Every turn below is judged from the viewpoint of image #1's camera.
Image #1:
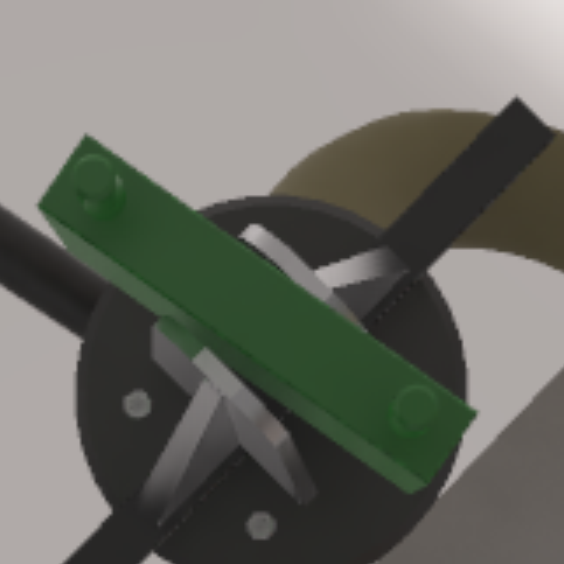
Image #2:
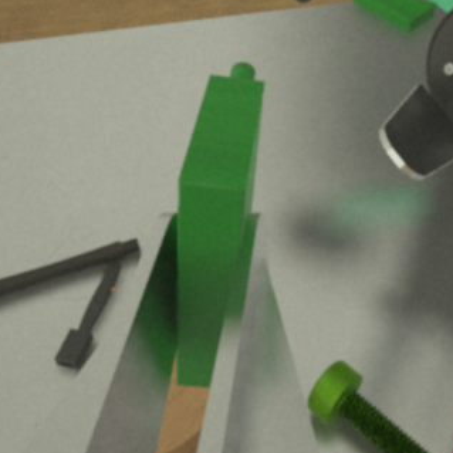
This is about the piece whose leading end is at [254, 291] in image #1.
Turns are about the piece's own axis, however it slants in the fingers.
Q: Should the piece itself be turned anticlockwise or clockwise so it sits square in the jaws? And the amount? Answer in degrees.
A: 9 deg clockwise
